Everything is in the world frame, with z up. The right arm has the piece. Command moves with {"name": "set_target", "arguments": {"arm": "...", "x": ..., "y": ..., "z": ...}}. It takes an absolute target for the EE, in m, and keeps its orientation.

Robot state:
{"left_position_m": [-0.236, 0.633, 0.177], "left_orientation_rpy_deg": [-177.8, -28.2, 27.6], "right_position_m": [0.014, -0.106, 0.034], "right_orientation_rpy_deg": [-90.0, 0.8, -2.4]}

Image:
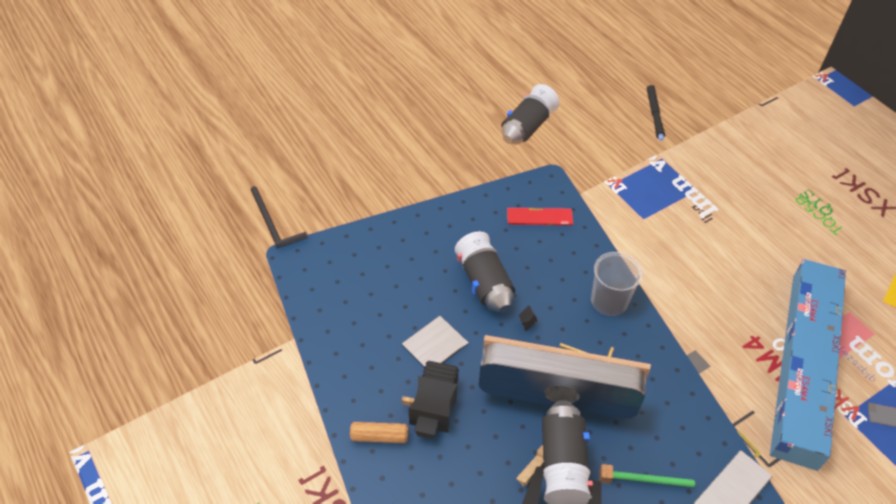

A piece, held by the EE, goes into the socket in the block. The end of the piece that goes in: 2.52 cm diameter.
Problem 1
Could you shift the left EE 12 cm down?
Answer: {"name": "set_target", "arguments": {"arm": "left", "x": -0.236, "y": 0.633, "z": 0.057}}
